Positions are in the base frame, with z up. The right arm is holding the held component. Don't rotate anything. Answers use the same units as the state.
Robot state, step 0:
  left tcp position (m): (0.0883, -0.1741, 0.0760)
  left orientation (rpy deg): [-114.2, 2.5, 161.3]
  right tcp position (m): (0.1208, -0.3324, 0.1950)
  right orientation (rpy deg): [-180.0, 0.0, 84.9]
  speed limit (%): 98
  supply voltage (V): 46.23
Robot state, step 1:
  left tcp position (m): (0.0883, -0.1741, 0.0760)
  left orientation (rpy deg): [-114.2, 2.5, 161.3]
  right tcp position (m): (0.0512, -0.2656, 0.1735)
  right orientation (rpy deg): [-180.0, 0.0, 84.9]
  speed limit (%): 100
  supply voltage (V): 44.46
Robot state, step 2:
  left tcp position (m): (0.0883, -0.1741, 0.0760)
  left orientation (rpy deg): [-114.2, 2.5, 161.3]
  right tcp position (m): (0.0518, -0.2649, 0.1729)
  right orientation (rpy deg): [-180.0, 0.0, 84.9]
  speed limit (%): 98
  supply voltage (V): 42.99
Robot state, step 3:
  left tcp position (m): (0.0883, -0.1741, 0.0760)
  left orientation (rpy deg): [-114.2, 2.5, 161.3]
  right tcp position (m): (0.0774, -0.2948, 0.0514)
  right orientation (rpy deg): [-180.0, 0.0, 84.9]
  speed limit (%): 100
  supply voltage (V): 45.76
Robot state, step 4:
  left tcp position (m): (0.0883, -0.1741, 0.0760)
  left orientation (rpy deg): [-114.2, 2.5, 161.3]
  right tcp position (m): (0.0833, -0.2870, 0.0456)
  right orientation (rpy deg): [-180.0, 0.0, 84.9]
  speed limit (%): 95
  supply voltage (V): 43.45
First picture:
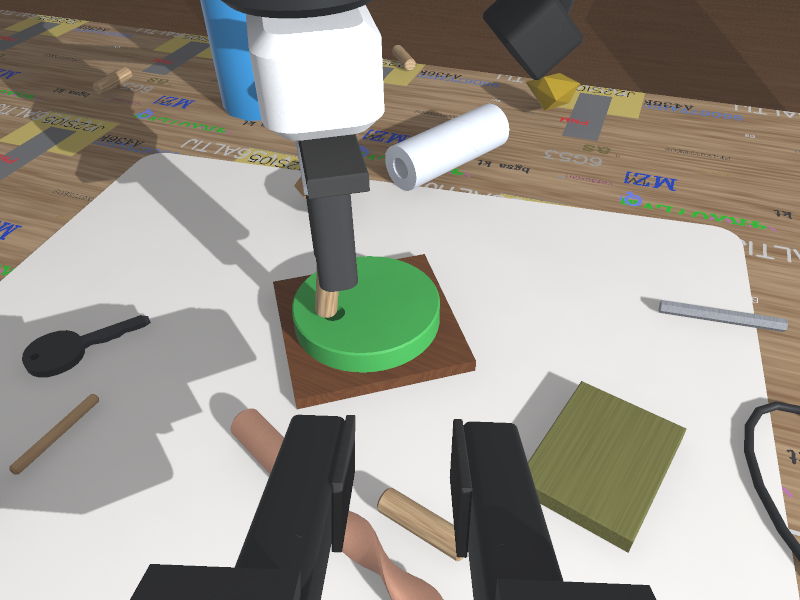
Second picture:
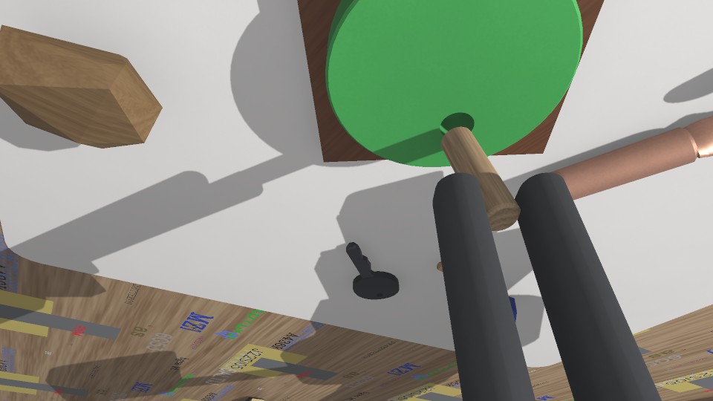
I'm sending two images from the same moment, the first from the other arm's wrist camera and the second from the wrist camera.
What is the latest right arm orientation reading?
[-180.0, 0.0, 84.9]
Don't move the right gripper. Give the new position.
(0.0833, -0.2870, 0.0456)
